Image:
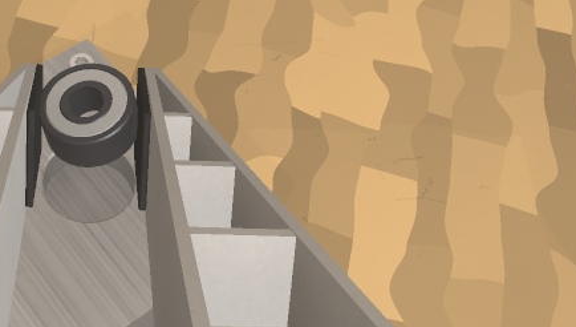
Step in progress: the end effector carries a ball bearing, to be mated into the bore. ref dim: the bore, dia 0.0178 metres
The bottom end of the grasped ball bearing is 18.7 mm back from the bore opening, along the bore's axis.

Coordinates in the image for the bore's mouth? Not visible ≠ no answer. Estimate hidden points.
[89, 179]
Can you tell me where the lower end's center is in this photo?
[92, 126]
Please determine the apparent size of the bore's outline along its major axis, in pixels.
93
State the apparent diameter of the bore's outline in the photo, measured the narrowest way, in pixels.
80
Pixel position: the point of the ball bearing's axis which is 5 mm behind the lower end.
[88, 109]
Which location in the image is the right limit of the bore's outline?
[135, 181]
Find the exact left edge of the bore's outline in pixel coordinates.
[42, 178]
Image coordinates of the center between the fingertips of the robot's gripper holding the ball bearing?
[89, 108]
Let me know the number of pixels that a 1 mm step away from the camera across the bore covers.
4.5
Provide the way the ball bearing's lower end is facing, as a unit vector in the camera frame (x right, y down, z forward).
[0.14, 0.63, 0.76]
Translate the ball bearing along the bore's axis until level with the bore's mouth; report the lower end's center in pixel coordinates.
[90, 181]
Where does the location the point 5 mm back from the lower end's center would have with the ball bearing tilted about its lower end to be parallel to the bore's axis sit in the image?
[93, 109]
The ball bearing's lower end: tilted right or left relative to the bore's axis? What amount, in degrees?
10 degrees right
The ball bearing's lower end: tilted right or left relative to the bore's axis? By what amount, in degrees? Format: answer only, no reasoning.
10 degrees right
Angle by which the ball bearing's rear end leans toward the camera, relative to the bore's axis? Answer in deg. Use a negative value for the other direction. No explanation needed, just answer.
+1
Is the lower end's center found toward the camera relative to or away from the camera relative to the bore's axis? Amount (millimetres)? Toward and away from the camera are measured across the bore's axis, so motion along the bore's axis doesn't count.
0 mm
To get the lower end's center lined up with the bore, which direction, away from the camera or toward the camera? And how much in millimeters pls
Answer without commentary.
0 mm
